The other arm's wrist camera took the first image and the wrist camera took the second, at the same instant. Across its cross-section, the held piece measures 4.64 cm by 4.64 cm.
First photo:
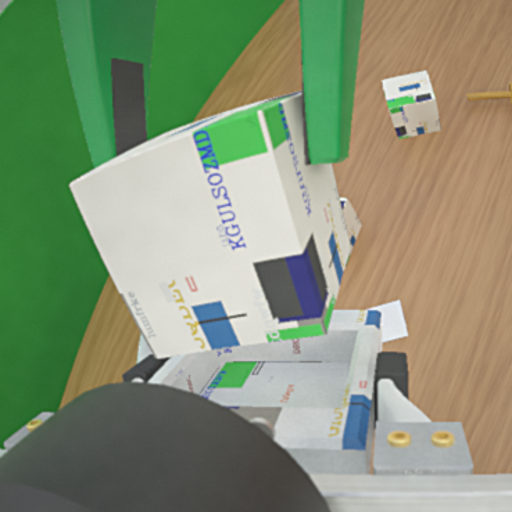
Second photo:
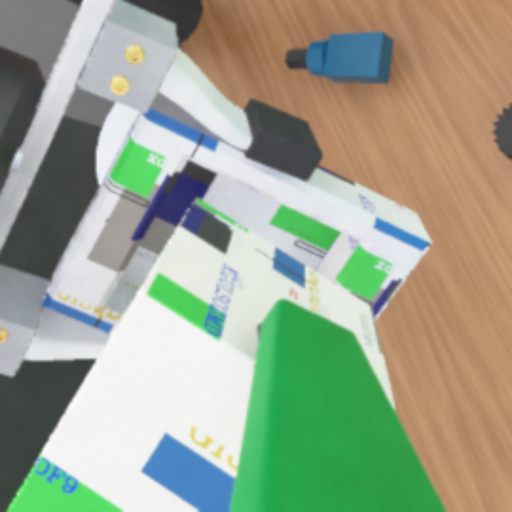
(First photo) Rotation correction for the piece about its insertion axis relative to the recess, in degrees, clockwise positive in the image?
-2
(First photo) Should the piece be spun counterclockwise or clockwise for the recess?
Counterclockwise
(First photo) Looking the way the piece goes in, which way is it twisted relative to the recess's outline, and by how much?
Clockwise, 2°
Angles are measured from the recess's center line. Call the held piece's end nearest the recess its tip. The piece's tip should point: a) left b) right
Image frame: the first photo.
a
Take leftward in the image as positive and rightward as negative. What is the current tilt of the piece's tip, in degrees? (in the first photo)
-13°
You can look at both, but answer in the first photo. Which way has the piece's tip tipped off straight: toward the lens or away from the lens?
Away from the lens, by 9°.
